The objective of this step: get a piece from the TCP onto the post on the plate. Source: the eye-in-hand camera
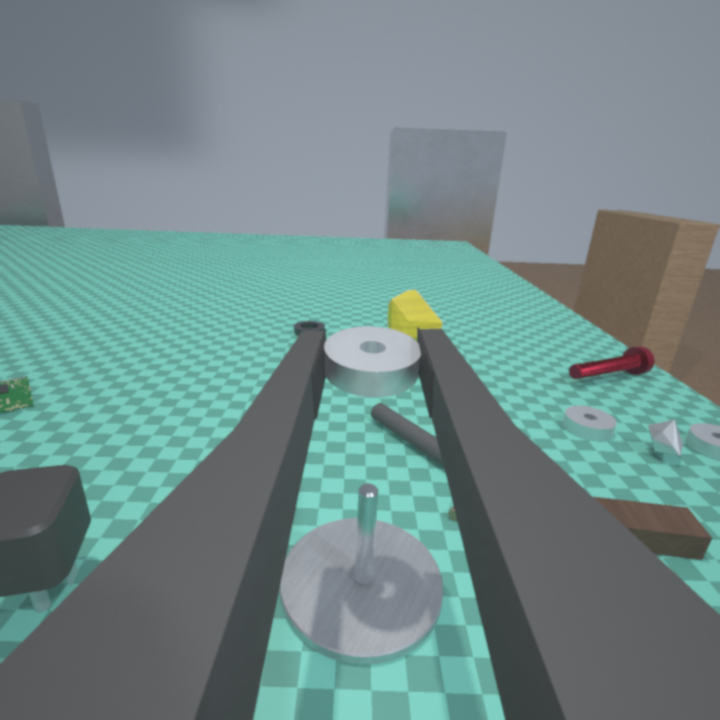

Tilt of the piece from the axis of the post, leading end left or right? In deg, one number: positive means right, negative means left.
0
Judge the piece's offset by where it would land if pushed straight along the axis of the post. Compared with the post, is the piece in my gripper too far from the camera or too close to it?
It's too far from the camera.
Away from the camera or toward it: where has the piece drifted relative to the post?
Away from it
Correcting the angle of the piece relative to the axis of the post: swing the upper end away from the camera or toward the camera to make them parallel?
Away
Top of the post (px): (368, 488)
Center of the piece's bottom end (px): (371, 371)
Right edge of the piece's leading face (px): (417, 374)
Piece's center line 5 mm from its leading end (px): (371, 357)
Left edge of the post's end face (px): (360, 487)
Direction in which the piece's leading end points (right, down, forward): [-0.03, 0.87, 0.50]
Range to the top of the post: 15.5 cm
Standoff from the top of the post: 40.8 mm
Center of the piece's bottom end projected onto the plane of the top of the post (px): (365, 479)
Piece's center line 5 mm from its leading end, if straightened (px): (371, 356)
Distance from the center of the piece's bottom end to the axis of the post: 4.6 mm
